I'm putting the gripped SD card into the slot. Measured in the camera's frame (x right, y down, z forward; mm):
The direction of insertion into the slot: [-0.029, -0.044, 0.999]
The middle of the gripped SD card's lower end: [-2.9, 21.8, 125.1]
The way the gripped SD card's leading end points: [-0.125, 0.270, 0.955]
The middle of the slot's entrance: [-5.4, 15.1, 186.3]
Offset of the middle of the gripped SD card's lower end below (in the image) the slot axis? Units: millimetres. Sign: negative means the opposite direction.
4.0
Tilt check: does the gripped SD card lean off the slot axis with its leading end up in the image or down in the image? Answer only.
Down
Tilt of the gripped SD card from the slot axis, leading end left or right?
Left
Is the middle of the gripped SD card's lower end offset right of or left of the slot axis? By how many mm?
Right, 0.7 mm
